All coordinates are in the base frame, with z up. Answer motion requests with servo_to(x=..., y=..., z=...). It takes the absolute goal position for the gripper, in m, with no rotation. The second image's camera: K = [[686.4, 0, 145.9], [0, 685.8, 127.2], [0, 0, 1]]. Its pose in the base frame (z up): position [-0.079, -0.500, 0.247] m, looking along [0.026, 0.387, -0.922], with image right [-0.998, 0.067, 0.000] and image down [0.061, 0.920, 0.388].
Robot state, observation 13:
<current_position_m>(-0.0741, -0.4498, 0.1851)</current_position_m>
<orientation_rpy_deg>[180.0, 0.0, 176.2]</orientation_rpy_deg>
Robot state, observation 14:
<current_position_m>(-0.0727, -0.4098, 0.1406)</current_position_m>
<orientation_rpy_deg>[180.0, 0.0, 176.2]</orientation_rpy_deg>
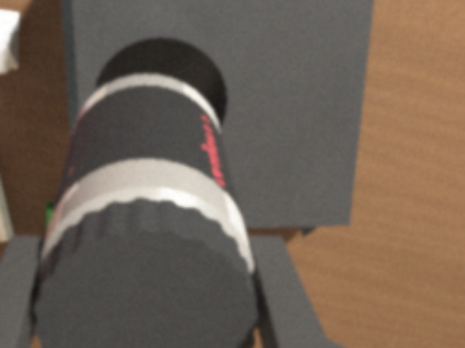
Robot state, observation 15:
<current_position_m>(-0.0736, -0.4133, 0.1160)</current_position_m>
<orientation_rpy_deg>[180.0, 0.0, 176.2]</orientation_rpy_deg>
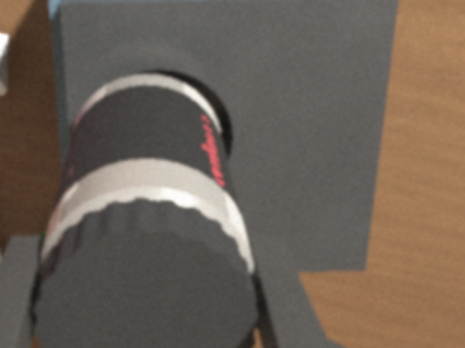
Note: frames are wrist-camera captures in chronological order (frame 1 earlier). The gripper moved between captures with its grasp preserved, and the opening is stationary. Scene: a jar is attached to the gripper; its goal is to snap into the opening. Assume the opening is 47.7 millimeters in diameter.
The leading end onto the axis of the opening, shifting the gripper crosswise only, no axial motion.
servo_to(x=-0.0776, y=-0.4098, z=0.1160)
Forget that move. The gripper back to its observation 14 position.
servo_to(x=-0.0727, y=-0.4098, z=0.1406)
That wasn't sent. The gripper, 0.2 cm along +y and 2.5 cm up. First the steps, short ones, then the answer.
Now at (-0.0736, -0.4133, 0.1160)
Move by (0.0000, 0.0020, 0.0250)
x: -0.0736 + 0.0000 = -0.0736
y: -0.4133 + 0.0020 = -0.4113
z: 0.1160 + 0.0250 = 0.1410
=> servo_to(x=-0.0736, y=-0.4113, z=0.1410)
